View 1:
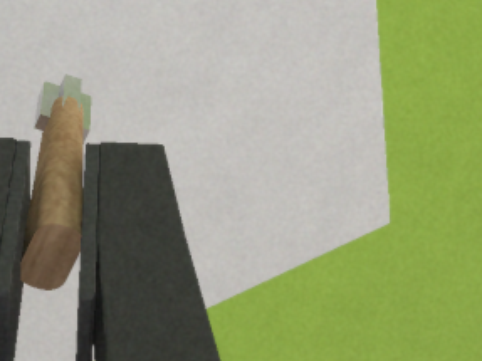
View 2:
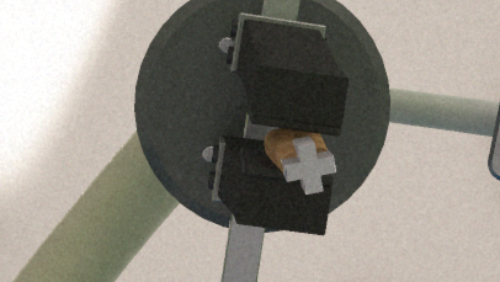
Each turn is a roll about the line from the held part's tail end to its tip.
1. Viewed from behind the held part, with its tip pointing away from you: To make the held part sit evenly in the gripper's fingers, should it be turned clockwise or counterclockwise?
Counterclockwise
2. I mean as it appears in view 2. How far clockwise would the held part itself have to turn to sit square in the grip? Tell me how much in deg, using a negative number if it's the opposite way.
19
